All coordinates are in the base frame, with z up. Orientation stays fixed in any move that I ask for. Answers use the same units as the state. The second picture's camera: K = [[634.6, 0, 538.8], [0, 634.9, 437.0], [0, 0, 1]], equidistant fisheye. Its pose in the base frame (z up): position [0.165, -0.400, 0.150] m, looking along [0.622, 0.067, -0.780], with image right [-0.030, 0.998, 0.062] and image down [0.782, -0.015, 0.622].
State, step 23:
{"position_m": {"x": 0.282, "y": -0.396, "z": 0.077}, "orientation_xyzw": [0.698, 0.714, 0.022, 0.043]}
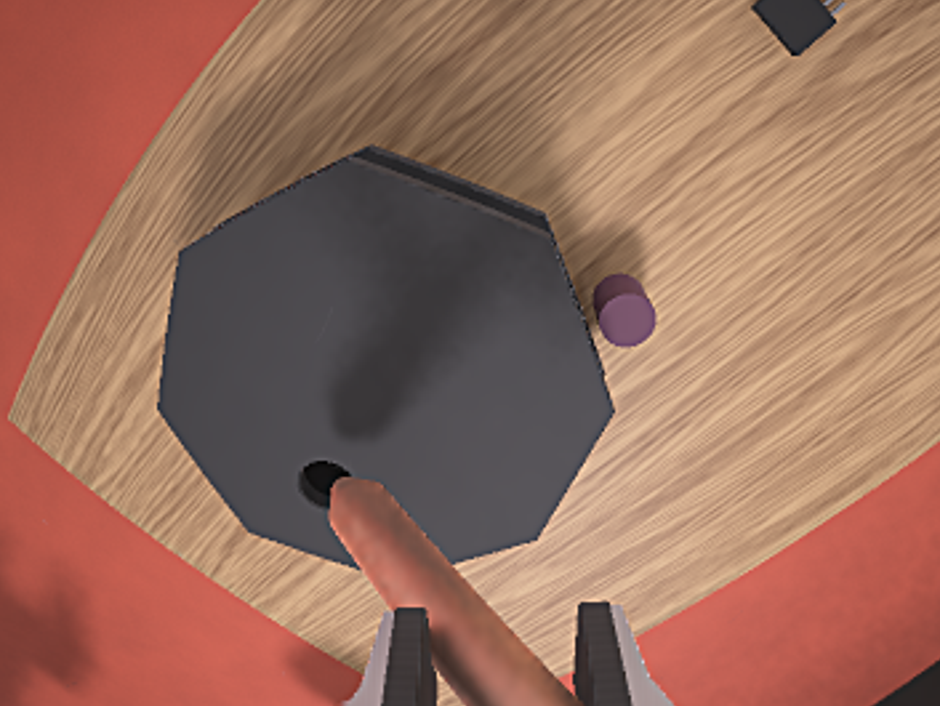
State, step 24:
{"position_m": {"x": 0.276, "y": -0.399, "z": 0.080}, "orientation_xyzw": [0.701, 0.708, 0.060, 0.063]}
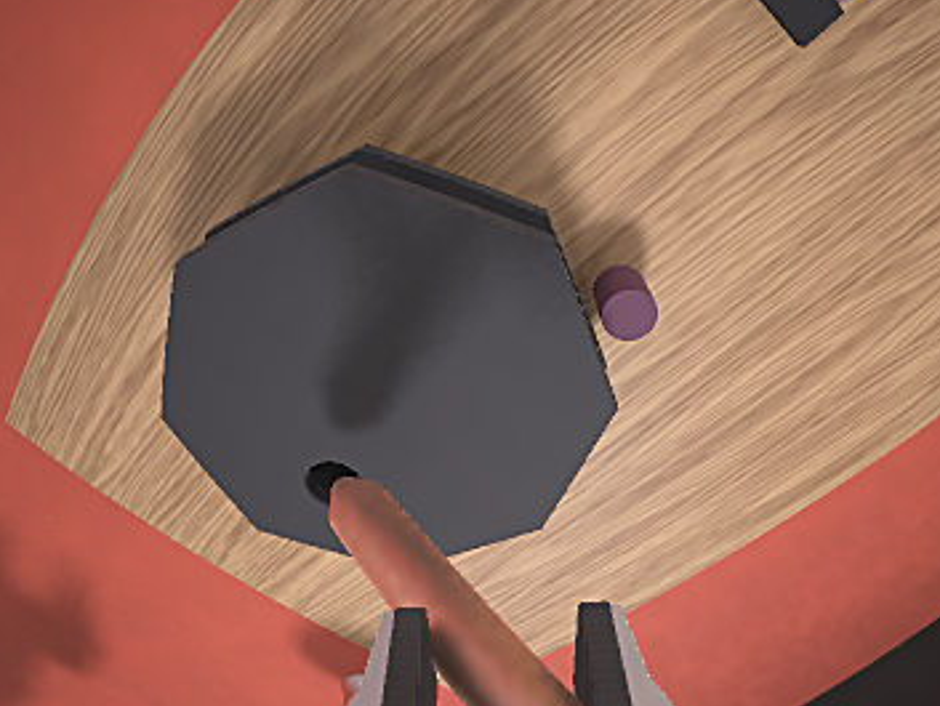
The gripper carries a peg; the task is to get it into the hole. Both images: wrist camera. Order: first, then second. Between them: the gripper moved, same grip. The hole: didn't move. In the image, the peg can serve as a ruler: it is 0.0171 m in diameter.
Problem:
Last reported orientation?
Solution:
[0.701, 0.708, 0.060, 0.063]
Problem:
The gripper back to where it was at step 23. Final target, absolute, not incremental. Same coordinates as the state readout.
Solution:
{"x": 0.282, "y": -0.396, "z": 0.077}
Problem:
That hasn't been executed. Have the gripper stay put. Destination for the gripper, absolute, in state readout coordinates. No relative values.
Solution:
{"x": 0.276, "y": -0.399, "z": 0.080}
